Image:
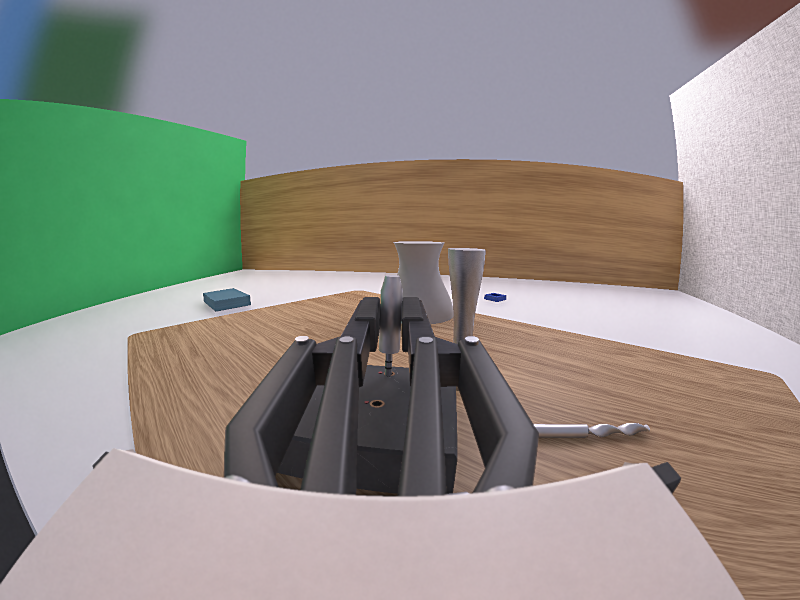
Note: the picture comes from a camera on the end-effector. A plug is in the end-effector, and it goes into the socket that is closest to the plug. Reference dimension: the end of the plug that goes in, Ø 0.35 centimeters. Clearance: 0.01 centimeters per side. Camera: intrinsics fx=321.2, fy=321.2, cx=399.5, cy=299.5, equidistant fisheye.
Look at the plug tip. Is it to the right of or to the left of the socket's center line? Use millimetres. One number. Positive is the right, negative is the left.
-0.6
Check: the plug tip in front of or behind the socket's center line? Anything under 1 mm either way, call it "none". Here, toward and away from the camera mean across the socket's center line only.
in front
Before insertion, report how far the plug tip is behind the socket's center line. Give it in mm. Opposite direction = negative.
-2.5
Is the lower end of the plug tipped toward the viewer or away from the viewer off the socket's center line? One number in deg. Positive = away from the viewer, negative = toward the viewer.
0
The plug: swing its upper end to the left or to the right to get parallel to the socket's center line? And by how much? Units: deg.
left, 3 degrees
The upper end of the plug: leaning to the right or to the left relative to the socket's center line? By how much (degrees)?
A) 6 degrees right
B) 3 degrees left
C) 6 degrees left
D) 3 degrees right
D
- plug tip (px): (388, 375)
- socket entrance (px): (389, 373)
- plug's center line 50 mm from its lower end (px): (392, 277)
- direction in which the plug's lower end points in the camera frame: [-0.05, 0.97, 0.22]
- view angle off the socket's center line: 64 degrees
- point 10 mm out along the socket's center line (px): (389, 355)
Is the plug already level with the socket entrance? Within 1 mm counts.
yes
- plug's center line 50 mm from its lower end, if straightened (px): (387, 277)
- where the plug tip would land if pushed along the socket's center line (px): (388, 375)
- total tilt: 3 degrees
